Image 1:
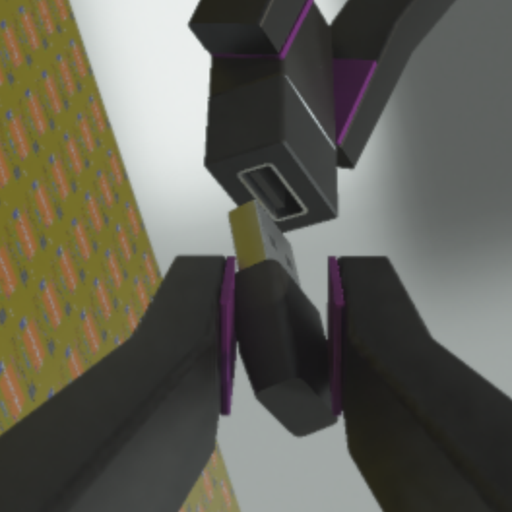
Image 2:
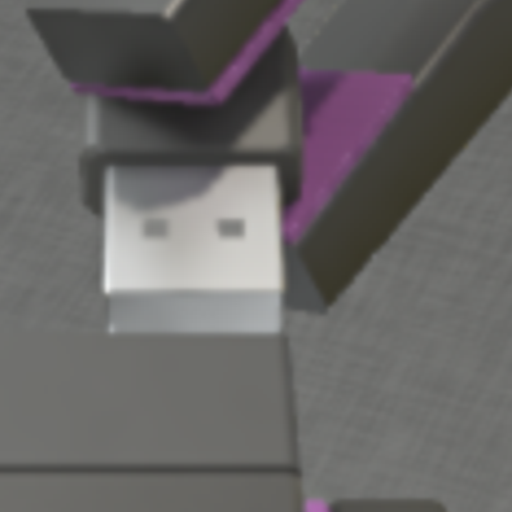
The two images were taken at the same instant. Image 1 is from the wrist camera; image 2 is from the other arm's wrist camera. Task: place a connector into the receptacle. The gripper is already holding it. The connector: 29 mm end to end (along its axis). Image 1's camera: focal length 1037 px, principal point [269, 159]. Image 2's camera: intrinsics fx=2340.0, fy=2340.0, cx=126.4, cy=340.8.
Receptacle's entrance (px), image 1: [273, 193]
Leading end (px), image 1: [259, 227]
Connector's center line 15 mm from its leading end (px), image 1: [277, 313]
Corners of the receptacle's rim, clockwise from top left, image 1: [239, 173], [269, 164], [305, 211], [276, 219]
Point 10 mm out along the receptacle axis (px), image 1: [272, 247]
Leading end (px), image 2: [194, 313]
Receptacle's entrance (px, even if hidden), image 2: [126, 407]
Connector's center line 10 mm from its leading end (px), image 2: [192, 205]
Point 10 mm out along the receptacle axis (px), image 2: [126, 311]
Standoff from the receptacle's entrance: 9.5 mm
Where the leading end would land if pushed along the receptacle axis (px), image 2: [197, 404]
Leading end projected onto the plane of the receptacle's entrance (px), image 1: [260, 175]

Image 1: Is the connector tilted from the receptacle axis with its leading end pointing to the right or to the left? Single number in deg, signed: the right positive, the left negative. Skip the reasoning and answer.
-10

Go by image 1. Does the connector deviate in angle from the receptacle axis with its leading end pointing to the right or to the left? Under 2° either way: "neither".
Left

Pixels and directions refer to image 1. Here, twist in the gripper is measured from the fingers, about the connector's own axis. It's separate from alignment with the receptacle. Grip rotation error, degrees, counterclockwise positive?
+25°

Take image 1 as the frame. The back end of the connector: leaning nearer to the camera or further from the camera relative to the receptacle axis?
Nearer

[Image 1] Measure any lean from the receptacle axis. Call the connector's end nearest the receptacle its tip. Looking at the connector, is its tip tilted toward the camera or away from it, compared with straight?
away

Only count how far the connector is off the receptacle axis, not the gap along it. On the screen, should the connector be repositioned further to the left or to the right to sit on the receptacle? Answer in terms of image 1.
It should be repositioned further to the right.

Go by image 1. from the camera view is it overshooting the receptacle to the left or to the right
to the left

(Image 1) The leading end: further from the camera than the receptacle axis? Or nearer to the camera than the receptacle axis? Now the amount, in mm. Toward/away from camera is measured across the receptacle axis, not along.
4.2 mm nearer

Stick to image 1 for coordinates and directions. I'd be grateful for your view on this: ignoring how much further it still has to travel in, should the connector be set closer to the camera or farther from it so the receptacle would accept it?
farther
